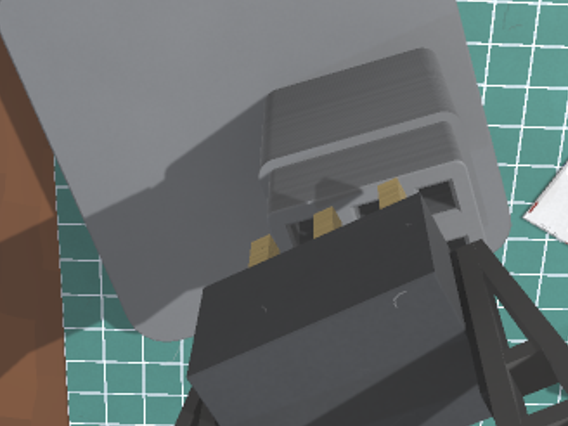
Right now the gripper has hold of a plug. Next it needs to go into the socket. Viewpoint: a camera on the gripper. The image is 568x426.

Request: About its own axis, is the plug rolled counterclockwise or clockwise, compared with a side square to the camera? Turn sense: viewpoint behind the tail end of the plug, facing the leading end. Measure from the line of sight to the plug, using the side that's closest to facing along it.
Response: counterclockwise
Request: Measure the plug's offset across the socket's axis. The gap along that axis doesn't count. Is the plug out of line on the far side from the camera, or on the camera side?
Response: On the camera side, 7 mm.
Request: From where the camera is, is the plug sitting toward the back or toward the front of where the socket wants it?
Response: front
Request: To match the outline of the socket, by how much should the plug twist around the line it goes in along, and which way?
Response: Clockwise, 10°.
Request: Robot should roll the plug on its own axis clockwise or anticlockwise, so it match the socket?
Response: clockwise
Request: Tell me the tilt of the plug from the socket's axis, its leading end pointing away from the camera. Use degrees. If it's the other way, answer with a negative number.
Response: 0
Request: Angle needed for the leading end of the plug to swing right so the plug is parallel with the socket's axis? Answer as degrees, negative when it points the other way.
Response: -1
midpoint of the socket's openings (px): [382, 245]
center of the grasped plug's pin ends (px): [343, 245]
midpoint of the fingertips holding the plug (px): [346, 312]
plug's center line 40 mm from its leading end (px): [349, 392]
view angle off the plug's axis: 30°
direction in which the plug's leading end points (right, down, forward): [0.00, -0.41, 0.91]
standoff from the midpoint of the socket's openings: 10 mm
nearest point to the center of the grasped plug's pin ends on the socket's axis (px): [386, 274]
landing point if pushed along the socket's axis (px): [341, 218]
